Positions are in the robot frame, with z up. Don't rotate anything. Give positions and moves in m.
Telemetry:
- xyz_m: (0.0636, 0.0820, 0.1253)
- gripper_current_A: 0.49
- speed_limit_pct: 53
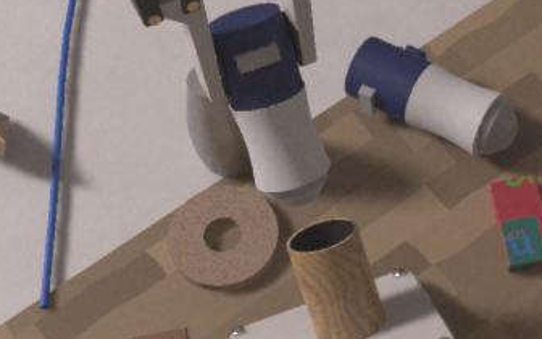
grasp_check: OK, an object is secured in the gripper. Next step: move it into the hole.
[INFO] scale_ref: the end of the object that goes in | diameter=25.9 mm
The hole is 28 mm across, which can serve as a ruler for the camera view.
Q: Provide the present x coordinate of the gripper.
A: 0.0636 m

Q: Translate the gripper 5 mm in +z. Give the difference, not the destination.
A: (0.0000, 0.0000, 0.0050)
